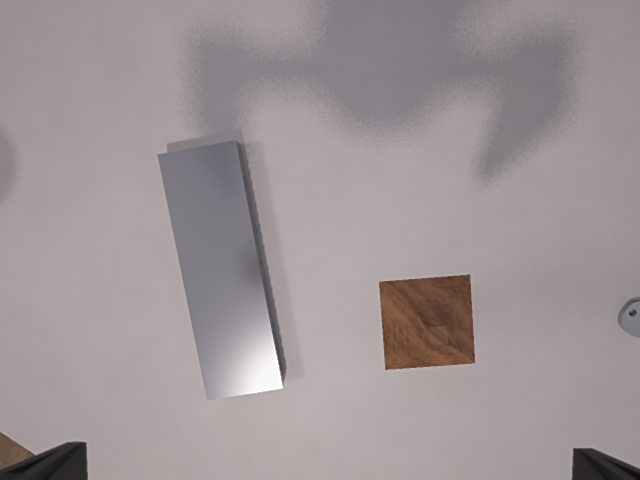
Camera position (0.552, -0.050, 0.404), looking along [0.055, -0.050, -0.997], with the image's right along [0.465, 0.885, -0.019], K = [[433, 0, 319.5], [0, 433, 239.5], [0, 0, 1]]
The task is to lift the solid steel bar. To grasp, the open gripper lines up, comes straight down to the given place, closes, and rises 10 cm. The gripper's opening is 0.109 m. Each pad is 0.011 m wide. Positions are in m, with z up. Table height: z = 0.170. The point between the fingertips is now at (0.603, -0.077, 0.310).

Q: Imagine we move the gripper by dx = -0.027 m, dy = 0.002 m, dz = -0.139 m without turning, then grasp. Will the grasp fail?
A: Yes
